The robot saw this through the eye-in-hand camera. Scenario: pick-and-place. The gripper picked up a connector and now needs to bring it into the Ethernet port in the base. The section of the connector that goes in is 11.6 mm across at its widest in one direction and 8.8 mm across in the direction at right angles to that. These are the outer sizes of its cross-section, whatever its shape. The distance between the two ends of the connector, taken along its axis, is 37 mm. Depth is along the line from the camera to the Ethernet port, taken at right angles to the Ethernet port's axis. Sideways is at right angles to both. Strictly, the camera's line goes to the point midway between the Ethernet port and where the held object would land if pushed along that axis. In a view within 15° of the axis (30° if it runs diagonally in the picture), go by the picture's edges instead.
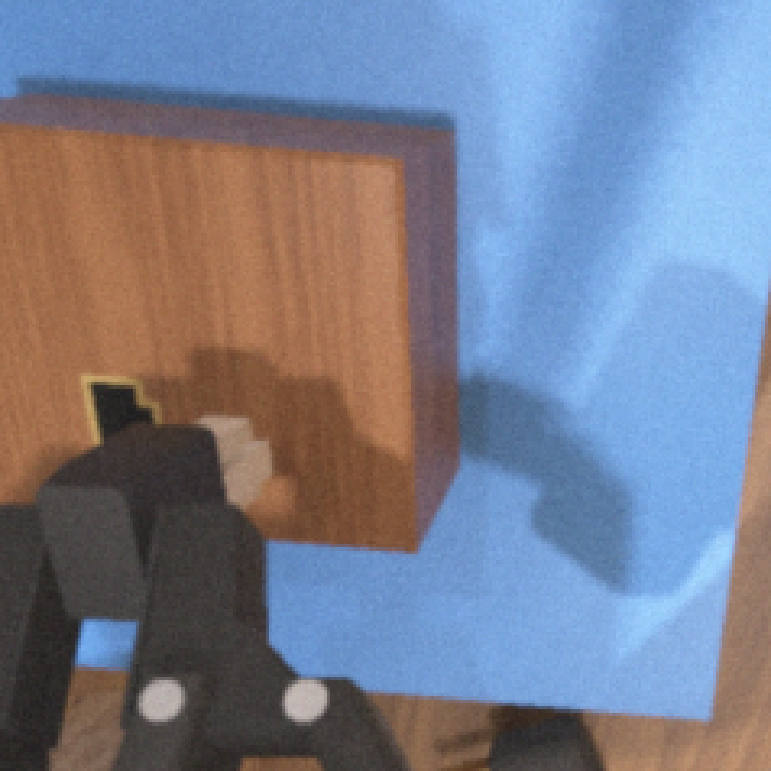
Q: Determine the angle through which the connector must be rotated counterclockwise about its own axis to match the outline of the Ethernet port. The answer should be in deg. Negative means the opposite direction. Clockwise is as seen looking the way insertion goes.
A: -4
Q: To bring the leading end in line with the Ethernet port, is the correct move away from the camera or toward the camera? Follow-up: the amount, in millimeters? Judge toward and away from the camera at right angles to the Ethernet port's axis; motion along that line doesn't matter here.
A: Away, 16.7 mm
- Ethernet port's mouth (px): (118, 421)
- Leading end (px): (234, 455)
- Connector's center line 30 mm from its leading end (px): (126, 533)
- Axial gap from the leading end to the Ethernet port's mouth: 9.9 mm
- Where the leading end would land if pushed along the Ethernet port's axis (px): (259, 431)
